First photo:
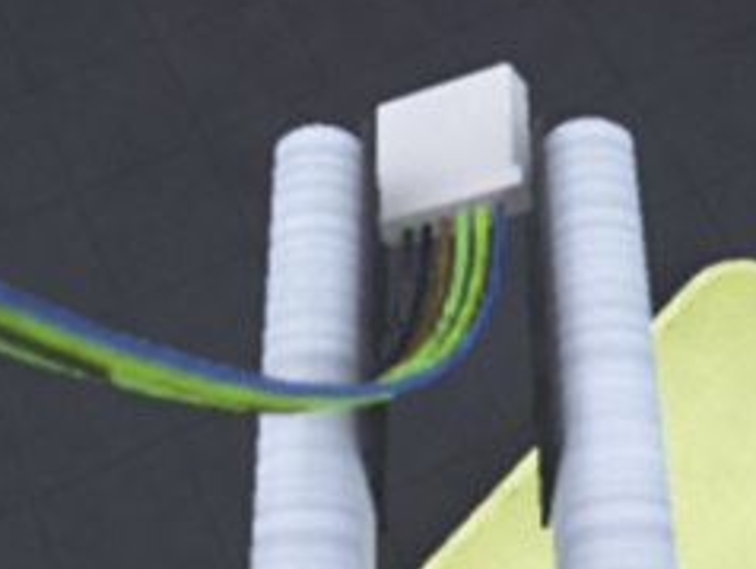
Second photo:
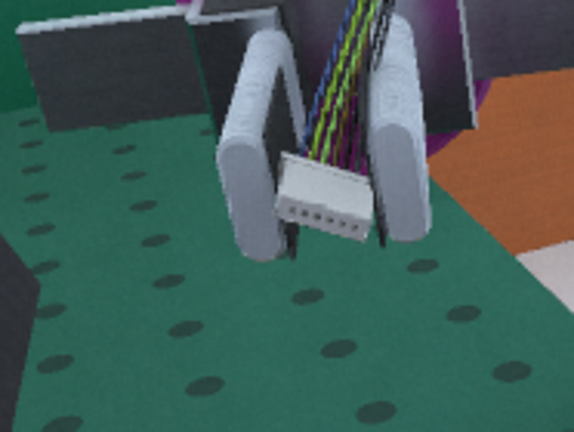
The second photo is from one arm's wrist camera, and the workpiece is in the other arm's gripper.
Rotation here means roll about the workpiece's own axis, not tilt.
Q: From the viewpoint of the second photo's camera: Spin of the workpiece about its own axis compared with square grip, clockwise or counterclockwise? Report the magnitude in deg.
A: clockwise, 27 degrees
